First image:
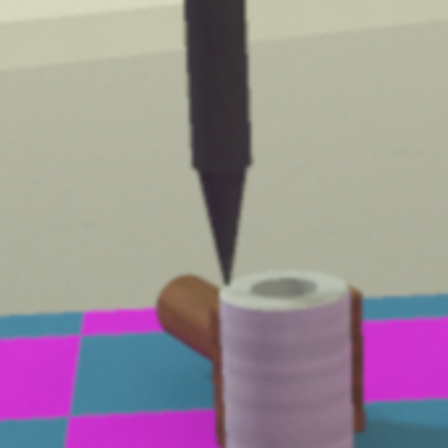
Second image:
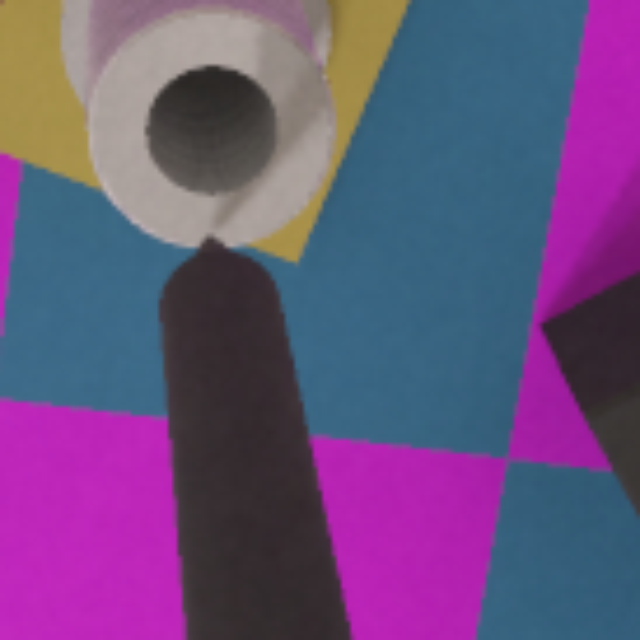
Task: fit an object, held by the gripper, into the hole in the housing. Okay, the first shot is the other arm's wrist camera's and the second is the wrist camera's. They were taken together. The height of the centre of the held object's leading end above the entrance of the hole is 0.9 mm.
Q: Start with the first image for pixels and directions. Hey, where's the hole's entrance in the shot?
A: [284, 287]

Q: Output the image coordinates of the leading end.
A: [227, 285]

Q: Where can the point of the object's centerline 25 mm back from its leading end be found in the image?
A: [218, 87]

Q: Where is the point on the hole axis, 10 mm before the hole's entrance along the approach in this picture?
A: [281, 210]

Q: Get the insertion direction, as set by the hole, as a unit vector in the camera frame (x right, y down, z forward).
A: [0.04, 0.92, 0.38]

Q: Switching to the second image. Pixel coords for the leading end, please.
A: [210, 240]

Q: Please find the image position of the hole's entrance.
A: [212, 131]

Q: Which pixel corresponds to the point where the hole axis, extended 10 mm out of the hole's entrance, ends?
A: [218, 169]

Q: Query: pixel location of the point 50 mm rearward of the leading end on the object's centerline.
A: [249, 510]

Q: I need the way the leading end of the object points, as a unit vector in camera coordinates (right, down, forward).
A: [0.00, -0.32, 0.95]

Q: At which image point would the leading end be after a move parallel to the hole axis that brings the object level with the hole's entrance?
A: [209, 236]

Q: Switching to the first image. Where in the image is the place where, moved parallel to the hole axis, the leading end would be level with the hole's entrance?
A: [227, 292]

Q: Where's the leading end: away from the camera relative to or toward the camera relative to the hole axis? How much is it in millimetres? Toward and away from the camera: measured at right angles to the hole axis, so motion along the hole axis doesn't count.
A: toward, 1.0 mm

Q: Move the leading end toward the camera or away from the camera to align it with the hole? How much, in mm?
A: away, 1.0 mm

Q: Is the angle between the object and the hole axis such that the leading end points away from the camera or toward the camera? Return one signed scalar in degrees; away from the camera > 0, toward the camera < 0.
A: 0.0

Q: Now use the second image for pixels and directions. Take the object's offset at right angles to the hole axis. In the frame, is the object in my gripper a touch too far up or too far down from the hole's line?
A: down
